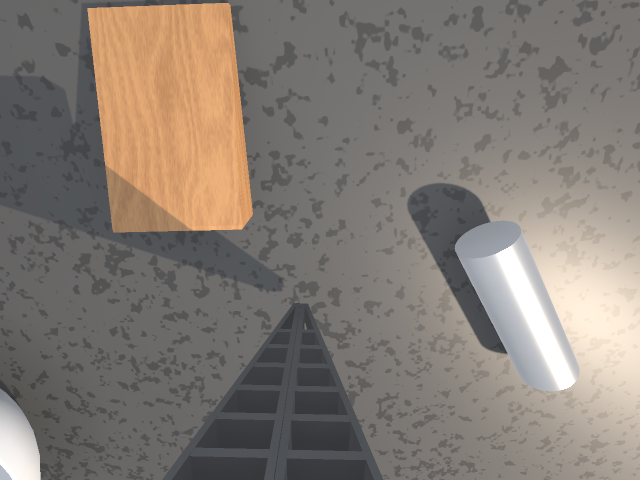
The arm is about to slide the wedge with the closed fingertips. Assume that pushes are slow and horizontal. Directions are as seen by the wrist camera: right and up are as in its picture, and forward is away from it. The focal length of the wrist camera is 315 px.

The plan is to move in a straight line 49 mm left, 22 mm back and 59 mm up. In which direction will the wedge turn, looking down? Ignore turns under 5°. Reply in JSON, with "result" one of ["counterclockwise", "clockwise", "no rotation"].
{"result": "no rotation"}
